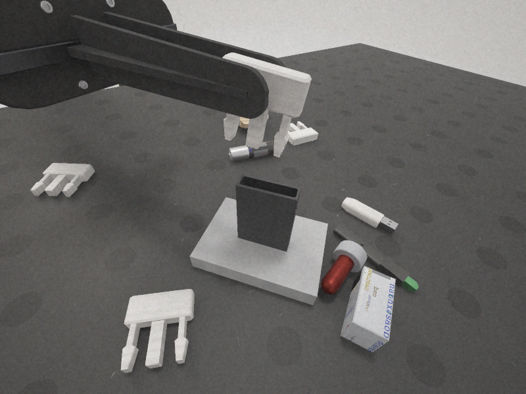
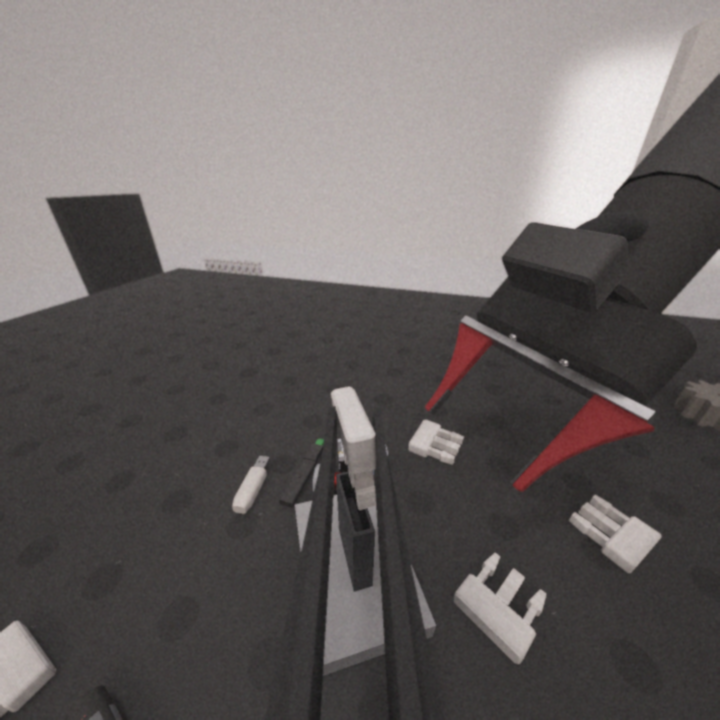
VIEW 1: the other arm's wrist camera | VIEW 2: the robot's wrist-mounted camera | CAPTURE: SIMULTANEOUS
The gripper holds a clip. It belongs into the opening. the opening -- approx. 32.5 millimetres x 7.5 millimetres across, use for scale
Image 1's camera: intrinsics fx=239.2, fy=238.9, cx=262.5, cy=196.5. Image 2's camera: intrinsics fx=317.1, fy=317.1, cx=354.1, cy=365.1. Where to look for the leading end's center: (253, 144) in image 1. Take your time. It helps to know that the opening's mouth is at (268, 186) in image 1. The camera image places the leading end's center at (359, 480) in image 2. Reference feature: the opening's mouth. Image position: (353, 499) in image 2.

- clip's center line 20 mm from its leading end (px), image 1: (260, 105)
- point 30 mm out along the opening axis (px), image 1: (272, 139)
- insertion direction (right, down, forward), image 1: [-0.05, 0.71, 0.70]
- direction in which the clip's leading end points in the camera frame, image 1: [-0.17, 0.72, 0.67]
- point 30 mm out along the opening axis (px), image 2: (353, 455)
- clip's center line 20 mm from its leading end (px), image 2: (354, 443)
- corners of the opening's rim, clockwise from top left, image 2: (339, 475), (352, 472), (371, 528), (355, 532)
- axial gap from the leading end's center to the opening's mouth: 25 mm
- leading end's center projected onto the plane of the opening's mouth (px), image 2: (358, 516)
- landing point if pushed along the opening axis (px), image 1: (252, 182)

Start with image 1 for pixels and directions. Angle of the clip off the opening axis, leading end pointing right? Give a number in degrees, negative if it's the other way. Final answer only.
-7

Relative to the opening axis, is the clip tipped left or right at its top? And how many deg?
7° right

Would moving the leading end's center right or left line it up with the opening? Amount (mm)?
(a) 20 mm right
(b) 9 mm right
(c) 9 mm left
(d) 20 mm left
b

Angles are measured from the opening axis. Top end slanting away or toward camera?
away

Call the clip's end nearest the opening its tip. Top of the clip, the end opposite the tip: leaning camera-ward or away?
Away

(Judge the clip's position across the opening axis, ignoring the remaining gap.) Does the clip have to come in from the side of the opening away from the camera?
Yes

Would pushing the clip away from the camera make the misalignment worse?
Yes

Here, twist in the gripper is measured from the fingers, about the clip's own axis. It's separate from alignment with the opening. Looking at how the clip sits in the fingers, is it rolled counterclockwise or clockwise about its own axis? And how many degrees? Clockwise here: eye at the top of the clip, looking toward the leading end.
13° counterclockwise

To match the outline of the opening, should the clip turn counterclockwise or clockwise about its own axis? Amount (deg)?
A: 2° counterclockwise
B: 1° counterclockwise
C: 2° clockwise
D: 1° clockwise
A
